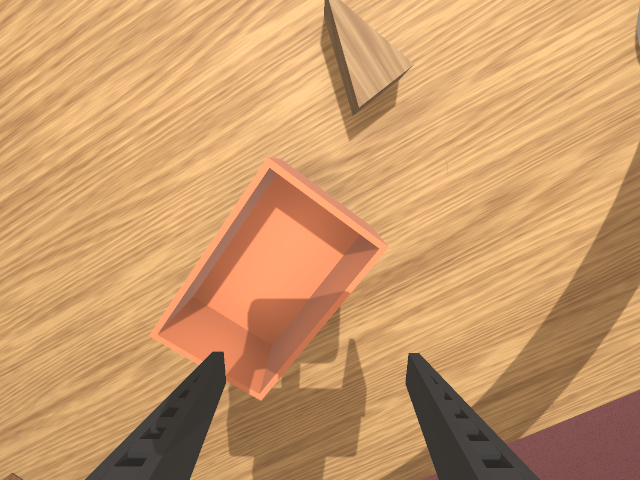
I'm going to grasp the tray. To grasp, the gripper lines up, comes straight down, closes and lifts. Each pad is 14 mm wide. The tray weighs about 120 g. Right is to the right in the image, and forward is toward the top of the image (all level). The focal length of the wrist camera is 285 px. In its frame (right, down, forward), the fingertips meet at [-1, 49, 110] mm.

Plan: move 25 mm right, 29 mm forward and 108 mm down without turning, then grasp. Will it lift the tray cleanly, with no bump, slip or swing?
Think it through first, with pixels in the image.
Open fingertips: [303, 230] and [400, 231]
Their height above the table: 17 mm
Way in: clear.
The fingers overlap it by 40 mm from their tips.
Width at the pads: 21 mm
Once gripped, the pads press on it about 20° from head-on.
Weight: about 120 g
Center of mass: [272, 272], 75 mm horizontally from the middle of where it's gripped
The pads can hold that.
Answer: Yes

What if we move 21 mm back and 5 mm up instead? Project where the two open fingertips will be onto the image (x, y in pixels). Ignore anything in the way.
[225, 421] and [406, 422]

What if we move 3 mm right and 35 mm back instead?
[240, 438] and [408, 439]

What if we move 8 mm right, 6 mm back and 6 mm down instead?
[250, 369] and [420, 371]

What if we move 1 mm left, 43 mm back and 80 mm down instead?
[265, 339] and [366, 340]

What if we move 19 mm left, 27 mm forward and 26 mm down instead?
[194, 276] and [351, 277]

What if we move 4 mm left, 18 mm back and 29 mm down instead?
[238, 358] and [378, 359]

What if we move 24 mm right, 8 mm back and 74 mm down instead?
[300, 298] and [408, 299]
